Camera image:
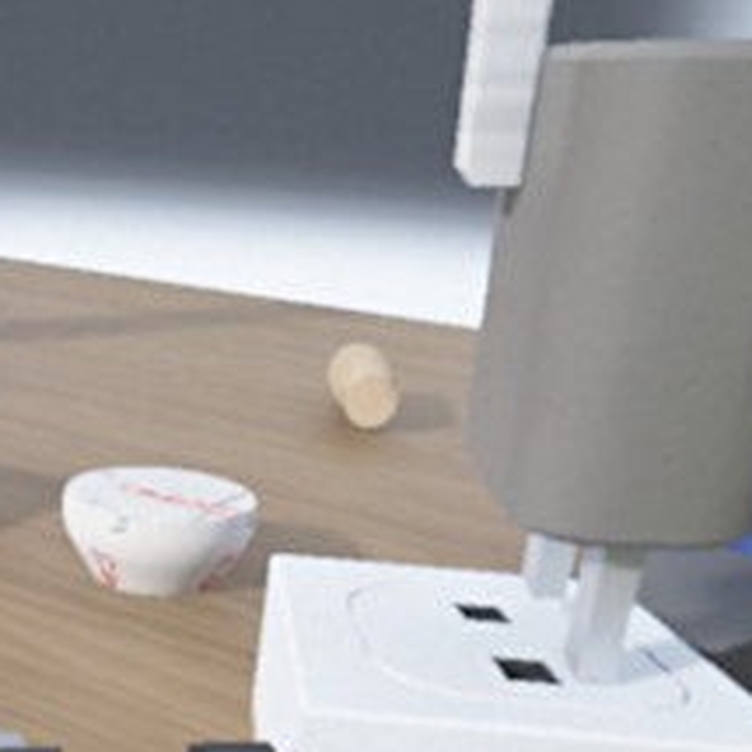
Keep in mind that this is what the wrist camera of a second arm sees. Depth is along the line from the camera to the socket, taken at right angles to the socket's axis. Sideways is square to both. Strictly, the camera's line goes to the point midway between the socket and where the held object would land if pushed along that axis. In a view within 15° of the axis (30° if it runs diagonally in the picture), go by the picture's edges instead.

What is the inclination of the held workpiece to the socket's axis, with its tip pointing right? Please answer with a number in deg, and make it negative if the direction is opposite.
1.4
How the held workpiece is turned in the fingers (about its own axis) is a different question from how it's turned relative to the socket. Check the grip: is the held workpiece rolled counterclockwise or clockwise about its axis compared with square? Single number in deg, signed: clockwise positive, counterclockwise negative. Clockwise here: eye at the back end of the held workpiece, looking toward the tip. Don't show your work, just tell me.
0.0
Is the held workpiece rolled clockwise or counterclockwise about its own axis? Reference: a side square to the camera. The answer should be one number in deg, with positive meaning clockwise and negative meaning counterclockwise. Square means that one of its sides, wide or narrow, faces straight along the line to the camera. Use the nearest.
-17.6
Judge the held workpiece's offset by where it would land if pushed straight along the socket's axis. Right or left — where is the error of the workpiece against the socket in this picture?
Right
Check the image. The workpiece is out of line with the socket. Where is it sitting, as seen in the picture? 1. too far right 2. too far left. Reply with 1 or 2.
1
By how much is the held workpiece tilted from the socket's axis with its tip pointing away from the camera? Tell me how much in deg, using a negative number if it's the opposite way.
8.6
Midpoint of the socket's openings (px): [502, 639]
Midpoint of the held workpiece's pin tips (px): [562, 628]
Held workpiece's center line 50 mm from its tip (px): [667, 146]
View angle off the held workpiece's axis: 66.5 degrees
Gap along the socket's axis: 2.1 mm
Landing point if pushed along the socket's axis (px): [558, 645]
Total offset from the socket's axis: 6.6 mm
